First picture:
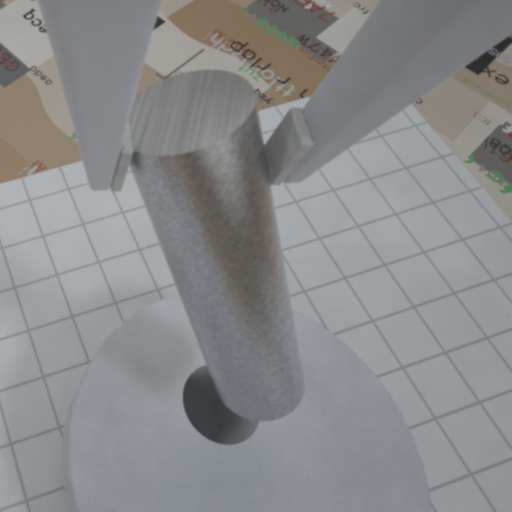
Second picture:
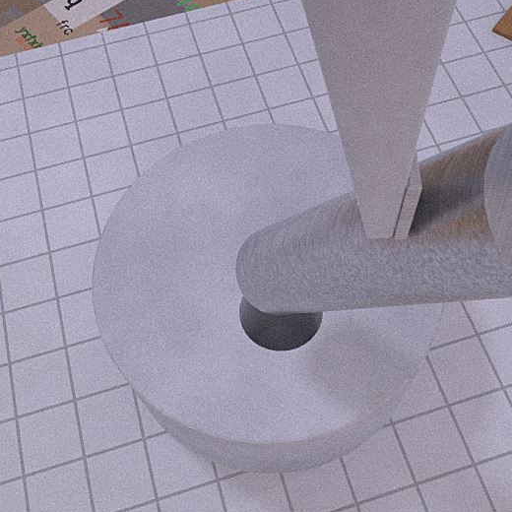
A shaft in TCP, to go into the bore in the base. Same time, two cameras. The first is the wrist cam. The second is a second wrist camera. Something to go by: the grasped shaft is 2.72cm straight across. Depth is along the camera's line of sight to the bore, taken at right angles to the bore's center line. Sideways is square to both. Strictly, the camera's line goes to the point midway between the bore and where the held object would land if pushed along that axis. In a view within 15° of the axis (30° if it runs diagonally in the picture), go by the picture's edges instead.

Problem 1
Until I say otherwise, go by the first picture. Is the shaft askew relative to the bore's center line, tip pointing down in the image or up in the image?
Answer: down
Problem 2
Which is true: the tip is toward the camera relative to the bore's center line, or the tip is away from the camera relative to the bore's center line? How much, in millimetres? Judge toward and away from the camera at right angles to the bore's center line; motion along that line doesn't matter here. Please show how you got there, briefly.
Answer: The first picture: tip at [257, 380], bore at [221, 403]
The second picture: tip at [278, 270], bore at [280, 311]
Let g be the gap along the axis, d the offset away from the first picture's camera, and s the offset downward in the first picture
s ≈ -2.3 mm
In the first picture it looks 13.8 mm out along the axis: 0.34 g + 0.94 d + 0.01 s = 13.8
In the second picture it looks 12.5 mm out along the axis: 0.39 g - 0.28 d + 0.88 s = 12.5
Solving: g = 37.9 mm, d = 1.0 mm
Final answer: 1.0 mm away
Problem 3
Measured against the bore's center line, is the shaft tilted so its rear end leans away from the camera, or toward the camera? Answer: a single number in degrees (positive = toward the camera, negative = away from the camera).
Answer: 16
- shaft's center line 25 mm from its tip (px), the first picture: [246, 340]
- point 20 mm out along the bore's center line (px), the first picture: [239, 396]
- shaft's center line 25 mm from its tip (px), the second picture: [312, 261]
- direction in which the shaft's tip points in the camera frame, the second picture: [-0.36, 0.12, 0.93]
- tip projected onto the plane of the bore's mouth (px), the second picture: [280, 317]
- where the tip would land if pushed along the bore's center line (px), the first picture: [220, 396]
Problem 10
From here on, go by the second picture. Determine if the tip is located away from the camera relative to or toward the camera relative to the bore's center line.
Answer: toward
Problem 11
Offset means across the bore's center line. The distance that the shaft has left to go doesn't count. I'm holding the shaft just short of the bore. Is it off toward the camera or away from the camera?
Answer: It's off toward the camera.
